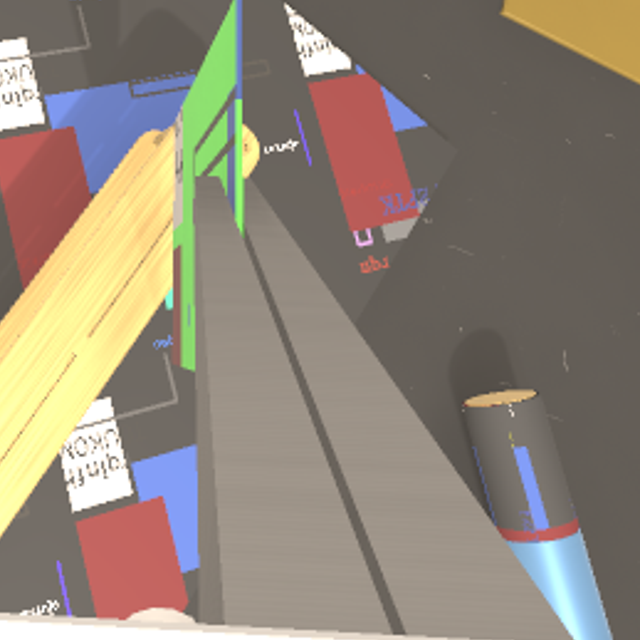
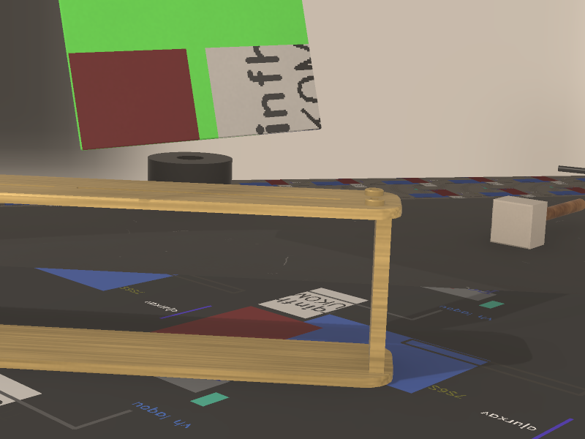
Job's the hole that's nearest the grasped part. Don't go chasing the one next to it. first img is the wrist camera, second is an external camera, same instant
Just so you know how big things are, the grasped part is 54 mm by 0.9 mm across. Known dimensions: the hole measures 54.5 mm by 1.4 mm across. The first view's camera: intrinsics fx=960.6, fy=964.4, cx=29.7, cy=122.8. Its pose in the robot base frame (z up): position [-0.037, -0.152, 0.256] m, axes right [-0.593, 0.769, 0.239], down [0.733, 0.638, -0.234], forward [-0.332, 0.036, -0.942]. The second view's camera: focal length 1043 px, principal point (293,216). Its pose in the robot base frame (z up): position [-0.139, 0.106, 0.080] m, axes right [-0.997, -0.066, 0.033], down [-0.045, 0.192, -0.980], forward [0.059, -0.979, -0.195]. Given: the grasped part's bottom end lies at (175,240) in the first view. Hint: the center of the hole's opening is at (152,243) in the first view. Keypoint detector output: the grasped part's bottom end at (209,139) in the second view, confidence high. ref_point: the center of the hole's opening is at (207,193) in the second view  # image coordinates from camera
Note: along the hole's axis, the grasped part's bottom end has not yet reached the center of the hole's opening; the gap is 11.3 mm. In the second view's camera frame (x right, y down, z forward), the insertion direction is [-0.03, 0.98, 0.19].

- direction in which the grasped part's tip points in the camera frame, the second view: [0.15, 0.99, -0.02]

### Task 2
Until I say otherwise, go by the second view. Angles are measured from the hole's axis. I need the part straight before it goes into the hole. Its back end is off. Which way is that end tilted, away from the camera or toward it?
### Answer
Away from the camera.
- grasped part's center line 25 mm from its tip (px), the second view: (190,17)
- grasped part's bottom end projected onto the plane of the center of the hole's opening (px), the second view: (208,194)
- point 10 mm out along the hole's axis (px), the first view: (168,238)

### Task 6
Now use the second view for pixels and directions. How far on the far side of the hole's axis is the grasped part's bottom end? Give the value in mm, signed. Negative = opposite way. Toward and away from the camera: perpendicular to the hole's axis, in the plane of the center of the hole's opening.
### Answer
-1
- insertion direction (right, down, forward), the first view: [-0.24, 0.23, 0.94]
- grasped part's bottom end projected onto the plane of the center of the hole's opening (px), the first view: (156,245)
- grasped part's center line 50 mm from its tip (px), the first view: (204,213)

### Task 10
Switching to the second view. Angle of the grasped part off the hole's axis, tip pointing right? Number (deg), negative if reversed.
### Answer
+10

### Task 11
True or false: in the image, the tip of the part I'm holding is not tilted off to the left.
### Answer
True
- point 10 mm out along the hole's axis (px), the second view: (208,144)
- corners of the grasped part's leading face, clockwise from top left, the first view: (174,128), (178,128), (176,357), (172,357)

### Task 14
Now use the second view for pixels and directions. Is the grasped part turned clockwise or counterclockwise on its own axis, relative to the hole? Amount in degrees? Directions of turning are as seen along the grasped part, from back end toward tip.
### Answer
counterclockwise, 36°

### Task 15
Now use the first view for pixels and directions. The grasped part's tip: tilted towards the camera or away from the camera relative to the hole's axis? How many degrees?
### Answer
away, 16°

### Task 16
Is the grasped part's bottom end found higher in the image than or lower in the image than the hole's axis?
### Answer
lower
